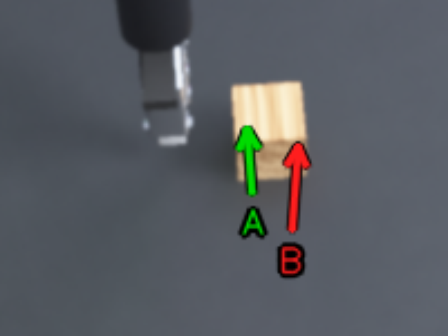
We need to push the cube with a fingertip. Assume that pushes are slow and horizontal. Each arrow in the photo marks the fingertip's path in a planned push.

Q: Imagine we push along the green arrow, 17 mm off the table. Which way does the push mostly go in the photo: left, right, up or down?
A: up

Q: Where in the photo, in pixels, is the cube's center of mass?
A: [269, 131]

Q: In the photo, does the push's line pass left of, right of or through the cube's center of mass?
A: Left of it

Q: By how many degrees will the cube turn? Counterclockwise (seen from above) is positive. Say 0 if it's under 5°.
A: -28
